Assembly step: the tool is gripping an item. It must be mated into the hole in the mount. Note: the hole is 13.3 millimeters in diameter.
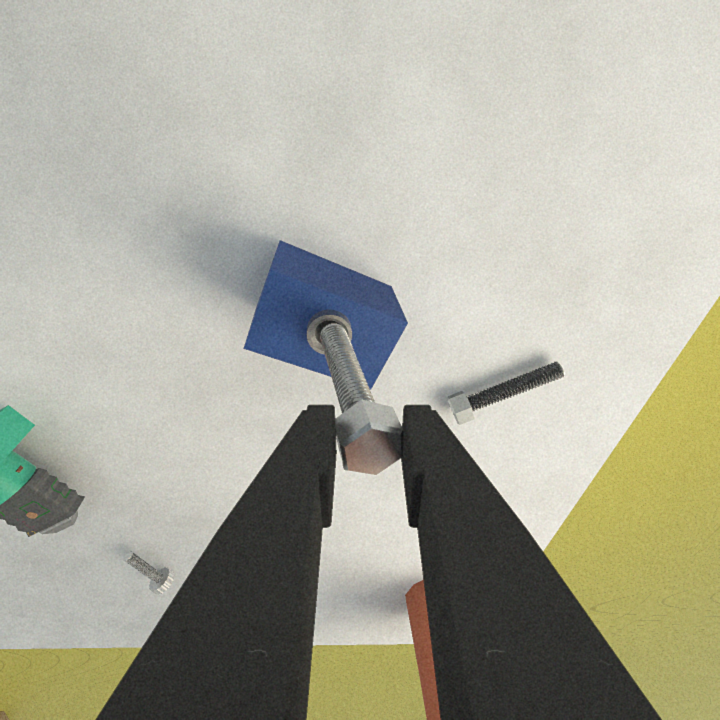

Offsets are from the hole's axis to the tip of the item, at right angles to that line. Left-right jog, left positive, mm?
2 mm

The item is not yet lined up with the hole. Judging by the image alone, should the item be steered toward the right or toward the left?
Toward the left

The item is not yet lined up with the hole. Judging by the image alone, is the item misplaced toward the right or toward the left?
Toward the right

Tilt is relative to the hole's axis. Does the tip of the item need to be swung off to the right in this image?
Yes.

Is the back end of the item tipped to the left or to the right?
right

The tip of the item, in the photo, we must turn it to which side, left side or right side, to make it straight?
right

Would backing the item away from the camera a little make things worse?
No

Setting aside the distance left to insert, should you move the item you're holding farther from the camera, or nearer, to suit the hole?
Farther
